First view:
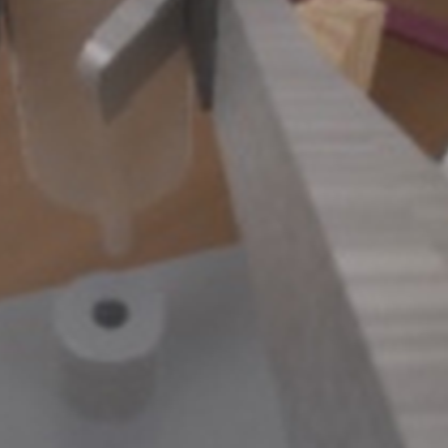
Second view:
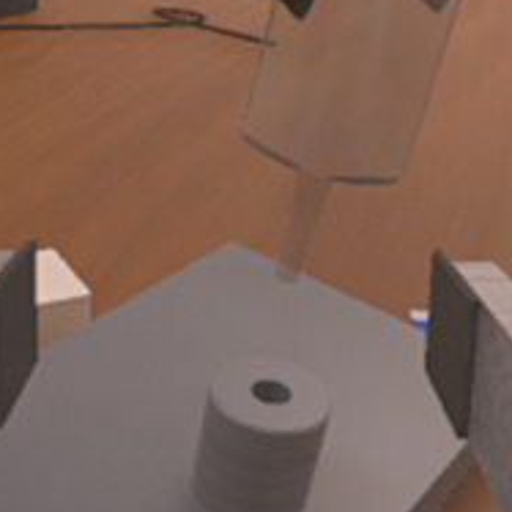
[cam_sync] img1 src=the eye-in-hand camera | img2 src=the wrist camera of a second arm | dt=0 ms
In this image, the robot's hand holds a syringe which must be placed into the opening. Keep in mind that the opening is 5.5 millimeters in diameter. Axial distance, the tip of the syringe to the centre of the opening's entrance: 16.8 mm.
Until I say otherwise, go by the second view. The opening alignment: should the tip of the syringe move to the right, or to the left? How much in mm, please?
Right, 1.5 mm

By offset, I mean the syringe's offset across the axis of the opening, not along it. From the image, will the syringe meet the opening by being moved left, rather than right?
No

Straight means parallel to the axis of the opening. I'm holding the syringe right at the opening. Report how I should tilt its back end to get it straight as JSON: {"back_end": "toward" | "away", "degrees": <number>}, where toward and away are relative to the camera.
{"back_end": "toward", "degrees": 4}

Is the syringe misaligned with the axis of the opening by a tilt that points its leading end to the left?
Yes
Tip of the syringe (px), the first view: (117, 247)
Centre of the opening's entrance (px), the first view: (110, 313)
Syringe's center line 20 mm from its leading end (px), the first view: (107, 137)
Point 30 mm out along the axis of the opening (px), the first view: (117, 168)
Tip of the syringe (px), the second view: (284, 276)
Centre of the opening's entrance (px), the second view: (271, 392)
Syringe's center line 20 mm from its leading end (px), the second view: (329, 128)
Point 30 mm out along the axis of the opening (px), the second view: (318, 187)
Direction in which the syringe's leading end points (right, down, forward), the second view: [-0.24, 0.86, 0.44]
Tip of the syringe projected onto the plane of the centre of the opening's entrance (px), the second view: (260, 386)
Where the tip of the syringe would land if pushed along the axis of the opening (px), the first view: (113, 323)

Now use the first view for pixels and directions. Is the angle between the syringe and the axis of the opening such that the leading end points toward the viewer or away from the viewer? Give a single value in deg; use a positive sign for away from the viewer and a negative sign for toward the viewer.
0

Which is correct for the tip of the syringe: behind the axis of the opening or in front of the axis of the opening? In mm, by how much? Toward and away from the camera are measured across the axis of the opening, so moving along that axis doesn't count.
In front, 1.7 mm

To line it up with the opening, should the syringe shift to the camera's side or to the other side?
the other side
